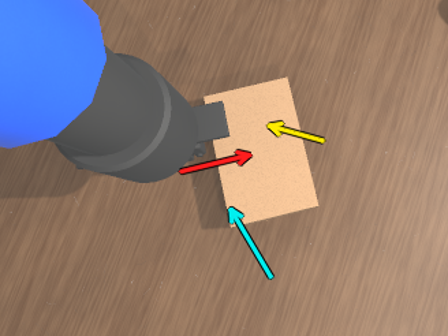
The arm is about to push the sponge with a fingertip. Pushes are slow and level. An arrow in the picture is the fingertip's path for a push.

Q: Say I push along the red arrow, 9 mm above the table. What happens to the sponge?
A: It slides along with almost no turn.
